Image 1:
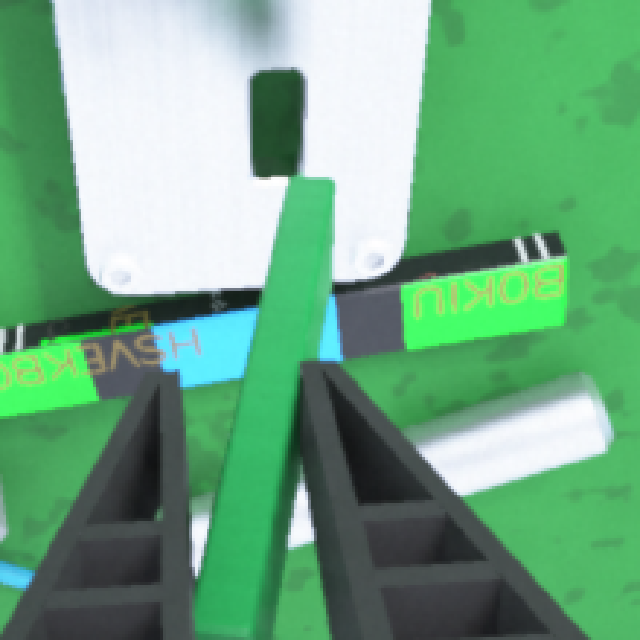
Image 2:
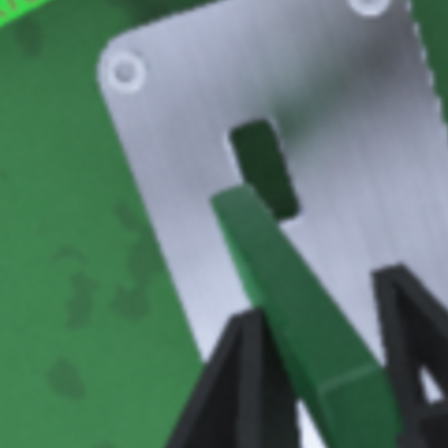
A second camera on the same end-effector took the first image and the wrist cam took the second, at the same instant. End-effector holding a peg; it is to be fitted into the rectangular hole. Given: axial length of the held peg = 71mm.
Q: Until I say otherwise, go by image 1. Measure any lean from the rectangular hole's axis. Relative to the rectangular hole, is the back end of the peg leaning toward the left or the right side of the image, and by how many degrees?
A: Toward the left side, 12 degrees
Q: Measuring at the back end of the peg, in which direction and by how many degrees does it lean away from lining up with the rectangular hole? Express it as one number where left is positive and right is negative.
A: +12°
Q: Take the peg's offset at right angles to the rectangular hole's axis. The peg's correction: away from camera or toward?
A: Away from the camera.
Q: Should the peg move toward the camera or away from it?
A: away
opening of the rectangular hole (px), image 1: (276, 128)
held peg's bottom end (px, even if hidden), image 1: (310, 229)
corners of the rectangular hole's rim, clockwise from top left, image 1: (250, 74), (304, 70), (301, 179), (250, 183)
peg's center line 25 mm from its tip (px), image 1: (286, 354)
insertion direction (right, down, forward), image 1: [-0.02, -0.72, 0.69]
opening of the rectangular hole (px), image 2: (264, 174)
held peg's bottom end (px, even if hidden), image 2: (247, 239)
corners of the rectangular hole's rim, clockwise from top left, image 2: (224, 130), (269, 116), (303, 217), (259, 230)
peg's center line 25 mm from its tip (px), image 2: (279, 293)
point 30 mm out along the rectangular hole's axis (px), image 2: (255, 231)
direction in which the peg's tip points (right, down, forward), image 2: [-0.15, -0.37, 0.92]
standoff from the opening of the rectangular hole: 27.4 mm
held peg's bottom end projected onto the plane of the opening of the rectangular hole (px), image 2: (256, 186)
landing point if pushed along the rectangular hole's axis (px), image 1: (289, 118)
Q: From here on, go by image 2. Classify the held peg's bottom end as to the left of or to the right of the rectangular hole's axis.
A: left
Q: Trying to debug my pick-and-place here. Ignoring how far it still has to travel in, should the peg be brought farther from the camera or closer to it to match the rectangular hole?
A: Closer
